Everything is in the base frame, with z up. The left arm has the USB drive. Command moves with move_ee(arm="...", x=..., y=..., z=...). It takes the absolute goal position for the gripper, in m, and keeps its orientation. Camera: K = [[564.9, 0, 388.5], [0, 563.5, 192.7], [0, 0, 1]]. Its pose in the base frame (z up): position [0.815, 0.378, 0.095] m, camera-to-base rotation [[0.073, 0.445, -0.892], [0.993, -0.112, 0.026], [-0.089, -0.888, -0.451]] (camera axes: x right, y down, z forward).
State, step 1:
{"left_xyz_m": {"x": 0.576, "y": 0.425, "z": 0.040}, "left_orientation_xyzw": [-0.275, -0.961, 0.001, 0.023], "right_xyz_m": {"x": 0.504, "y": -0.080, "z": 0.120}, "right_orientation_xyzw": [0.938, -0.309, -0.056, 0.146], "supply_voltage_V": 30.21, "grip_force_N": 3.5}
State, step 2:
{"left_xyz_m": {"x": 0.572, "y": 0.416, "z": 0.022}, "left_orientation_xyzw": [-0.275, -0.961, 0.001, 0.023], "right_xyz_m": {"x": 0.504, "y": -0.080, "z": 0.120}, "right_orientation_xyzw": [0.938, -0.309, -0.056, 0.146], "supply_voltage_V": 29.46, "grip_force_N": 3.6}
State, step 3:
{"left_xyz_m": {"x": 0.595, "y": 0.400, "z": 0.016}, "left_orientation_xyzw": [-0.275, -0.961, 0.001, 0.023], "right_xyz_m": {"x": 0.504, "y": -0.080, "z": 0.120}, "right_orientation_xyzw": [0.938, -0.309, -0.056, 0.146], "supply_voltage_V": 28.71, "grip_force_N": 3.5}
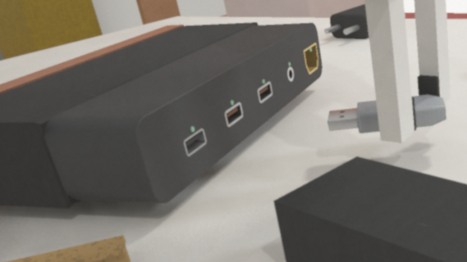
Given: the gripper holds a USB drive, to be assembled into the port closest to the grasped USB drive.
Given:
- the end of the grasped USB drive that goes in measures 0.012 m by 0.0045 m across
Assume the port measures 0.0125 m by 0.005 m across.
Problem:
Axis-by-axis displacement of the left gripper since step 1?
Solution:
{"x": 0.019, "y": -0.025, "z": -0.024}
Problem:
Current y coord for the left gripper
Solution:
0.400
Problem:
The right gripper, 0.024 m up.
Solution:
move_ee(arm="right", x=0.504, y=-0.080, z=0.144)
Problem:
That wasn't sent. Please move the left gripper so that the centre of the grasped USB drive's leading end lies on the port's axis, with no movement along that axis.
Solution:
move_ee(arm="left", x=0.594, y=0.400, z=0.019)
